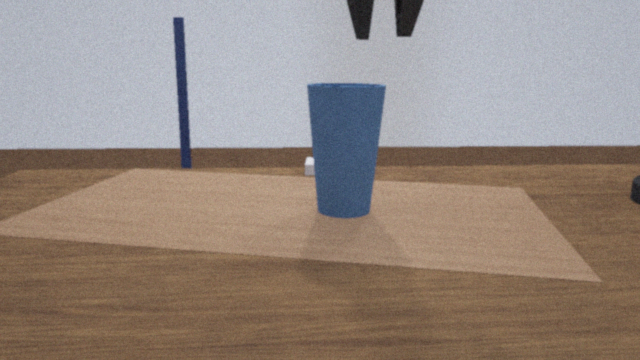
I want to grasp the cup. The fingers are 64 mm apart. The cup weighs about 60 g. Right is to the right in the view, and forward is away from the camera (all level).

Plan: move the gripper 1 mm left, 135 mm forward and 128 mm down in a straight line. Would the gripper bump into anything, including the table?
No.
